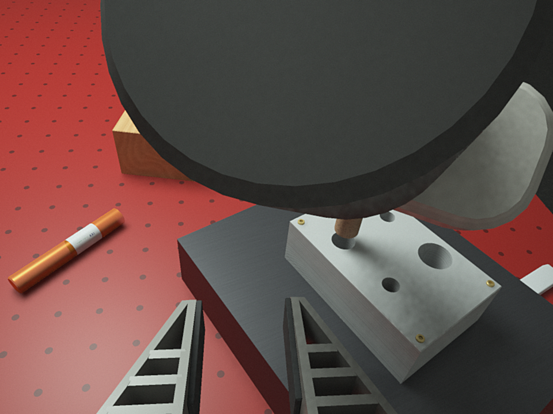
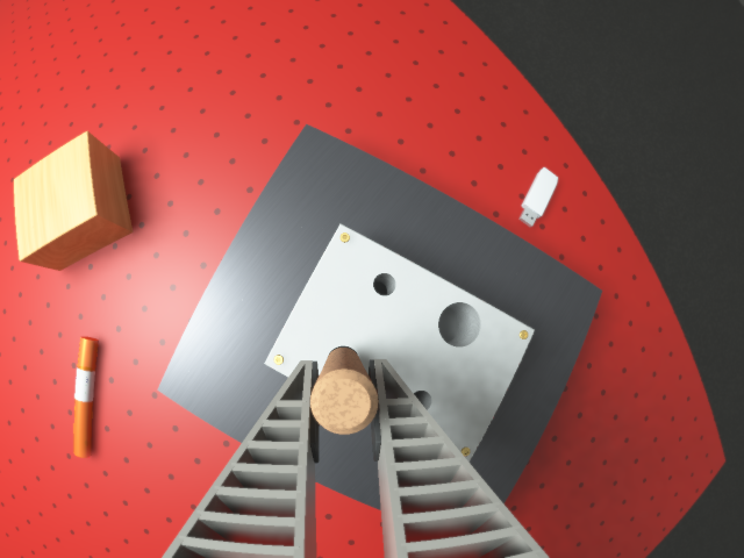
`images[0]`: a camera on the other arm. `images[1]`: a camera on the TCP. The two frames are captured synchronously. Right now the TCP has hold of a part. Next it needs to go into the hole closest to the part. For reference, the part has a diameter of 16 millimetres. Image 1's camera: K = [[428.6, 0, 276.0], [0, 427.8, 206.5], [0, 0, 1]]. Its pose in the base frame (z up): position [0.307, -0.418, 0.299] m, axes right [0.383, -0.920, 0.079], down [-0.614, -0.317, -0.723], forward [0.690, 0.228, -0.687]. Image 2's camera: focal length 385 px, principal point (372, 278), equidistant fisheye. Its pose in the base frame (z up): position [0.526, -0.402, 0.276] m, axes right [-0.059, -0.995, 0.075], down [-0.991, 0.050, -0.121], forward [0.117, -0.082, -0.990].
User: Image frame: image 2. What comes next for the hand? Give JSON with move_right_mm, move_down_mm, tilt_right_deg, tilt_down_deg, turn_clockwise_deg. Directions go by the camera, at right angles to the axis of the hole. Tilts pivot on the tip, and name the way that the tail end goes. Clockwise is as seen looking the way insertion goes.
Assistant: {"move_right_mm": 0.0, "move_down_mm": 0.0, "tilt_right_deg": 0, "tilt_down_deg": 0, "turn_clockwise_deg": 0}
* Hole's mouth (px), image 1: (343, 240)
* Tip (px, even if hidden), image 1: (345, 231)
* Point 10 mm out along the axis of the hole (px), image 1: (346, 230)
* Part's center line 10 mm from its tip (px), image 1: (348, 220)
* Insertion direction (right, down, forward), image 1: [-0.08, 0.72, 0.69]
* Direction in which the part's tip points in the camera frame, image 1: [-0.08, 0.72, 0.69]
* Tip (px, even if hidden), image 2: (343, 364)
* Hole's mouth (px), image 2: (343, 362)
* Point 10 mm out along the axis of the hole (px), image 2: (343, 364)
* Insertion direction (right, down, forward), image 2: [-0.08, 0.12, 0.99]
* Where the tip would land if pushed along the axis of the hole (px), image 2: (343, 362)
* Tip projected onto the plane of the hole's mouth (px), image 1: (343, 240)

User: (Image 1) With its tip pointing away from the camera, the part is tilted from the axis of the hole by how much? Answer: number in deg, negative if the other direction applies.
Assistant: 0.2
